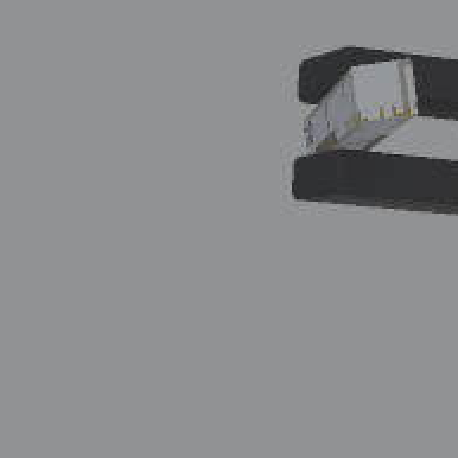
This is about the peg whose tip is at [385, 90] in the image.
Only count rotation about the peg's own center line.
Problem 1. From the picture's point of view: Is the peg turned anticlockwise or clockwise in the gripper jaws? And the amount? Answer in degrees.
10 degrees anticlockwise

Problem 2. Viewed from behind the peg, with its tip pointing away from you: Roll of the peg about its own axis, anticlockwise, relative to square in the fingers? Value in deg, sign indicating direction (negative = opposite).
-10

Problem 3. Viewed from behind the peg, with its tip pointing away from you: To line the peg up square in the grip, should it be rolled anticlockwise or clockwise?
anticlockwise
